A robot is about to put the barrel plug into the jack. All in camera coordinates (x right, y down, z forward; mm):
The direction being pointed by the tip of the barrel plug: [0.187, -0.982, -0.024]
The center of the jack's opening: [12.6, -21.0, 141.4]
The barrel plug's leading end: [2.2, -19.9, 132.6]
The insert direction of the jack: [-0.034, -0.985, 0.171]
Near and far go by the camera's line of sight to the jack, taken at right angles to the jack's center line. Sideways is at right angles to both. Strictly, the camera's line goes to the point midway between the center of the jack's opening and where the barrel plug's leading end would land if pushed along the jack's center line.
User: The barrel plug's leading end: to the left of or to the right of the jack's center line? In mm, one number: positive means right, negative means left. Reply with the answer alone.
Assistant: -9.8
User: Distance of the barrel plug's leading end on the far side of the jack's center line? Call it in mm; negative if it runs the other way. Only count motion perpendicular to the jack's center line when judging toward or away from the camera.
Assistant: -9.2
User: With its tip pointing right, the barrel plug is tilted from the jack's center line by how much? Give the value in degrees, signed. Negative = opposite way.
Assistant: 13
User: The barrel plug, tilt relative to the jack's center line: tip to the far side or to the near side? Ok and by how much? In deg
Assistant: Near side, 10°
